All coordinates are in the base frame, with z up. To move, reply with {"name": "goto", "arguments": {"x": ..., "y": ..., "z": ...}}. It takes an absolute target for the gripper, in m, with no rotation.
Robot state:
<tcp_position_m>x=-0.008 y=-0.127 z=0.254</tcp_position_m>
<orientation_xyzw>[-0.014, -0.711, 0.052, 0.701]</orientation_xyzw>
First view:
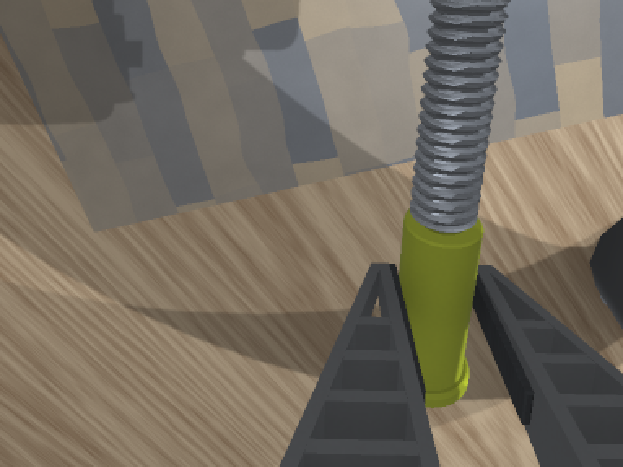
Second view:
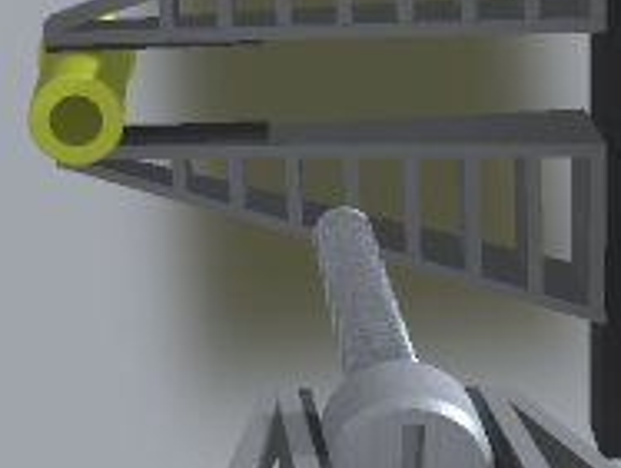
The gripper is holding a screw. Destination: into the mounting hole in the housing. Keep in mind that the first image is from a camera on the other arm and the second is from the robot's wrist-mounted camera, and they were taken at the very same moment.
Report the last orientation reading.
[-0.014, -0.711, 0.052, 0.701]
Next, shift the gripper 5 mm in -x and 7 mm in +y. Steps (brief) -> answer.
Now at x=-0.008 y=-0.127 z=0.254
Move by x=-0.005 y=0.007 z=0.000
x: -0.008 - 0.005 = -0.013
y: -0.127 + 0.007 = -0.120
z: 0.254 + 0.000 = 0.254
Final answer: {"name": "goto", "arguments": {"x": -0.013, "y": -0.120, "z": 0.254}}
